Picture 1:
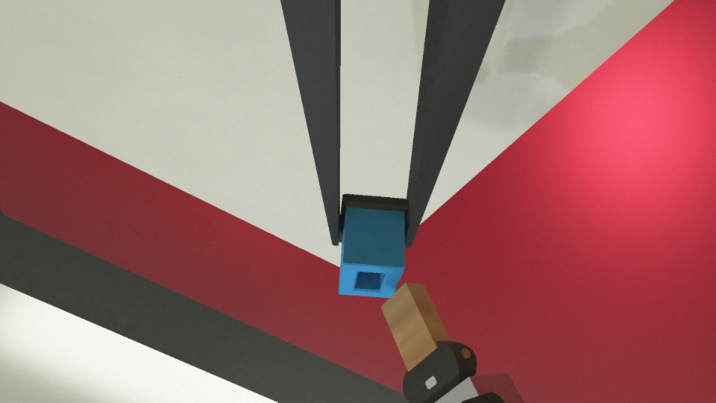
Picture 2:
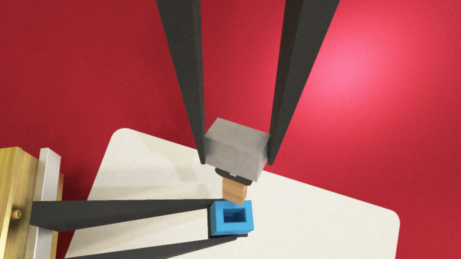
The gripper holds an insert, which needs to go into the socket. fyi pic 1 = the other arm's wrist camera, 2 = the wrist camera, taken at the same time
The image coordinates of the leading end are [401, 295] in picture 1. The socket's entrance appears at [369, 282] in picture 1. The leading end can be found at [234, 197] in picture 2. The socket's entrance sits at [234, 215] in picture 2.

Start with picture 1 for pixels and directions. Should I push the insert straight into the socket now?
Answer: Not yet. Swing the insert's rear end 22 degrees left and 7 degrees to the far side, pivoting on its leading end. Turn it 31 degrees counterclockwise, as seen from its rear end. Move the insert 9.7 mm left and 1.2 mm to the near side. Then slide it straight in.
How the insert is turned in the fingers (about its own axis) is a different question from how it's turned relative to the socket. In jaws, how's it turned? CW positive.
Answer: +24°
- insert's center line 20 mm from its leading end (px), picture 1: [429, 355]
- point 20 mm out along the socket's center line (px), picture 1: [367, 348]
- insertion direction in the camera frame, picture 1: [0.04, -0.84, 0.55]
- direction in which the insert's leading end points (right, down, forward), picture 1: [-0.33, -0.71, 0.62]
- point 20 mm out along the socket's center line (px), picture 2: [242, 208]
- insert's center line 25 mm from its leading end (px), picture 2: [235, 171]
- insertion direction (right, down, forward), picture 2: [-0.22, 0.44, 0.87]
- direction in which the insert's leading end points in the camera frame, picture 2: [-0.02, 0.73, 0.69]
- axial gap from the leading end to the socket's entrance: 3.4 mm
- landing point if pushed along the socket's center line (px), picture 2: [233, 198]
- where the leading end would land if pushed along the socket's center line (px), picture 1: [401, 284]
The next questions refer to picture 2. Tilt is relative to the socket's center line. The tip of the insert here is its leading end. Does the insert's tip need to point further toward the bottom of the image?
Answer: No
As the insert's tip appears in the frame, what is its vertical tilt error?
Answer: Tip tilted down
